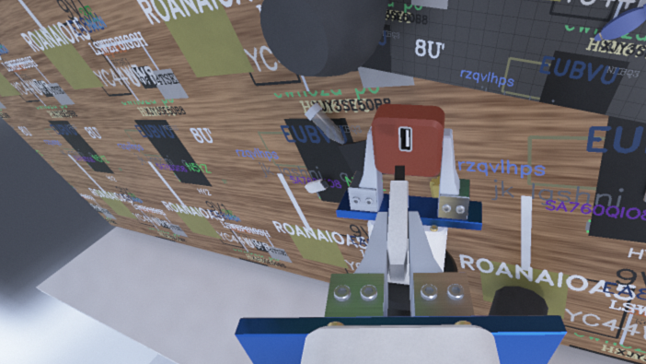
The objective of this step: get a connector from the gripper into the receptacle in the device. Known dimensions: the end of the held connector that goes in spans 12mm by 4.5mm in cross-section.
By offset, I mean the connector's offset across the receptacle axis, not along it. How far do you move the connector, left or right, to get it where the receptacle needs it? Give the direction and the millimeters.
1.7 mm left
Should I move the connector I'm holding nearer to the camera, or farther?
I should move it nearer.
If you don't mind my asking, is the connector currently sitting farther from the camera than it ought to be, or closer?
farther
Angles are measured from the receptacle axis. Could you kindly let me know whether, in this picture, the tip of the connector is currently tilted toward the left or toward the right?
The tip is tilted toward the left.
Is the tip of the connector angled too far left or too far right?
Too far left
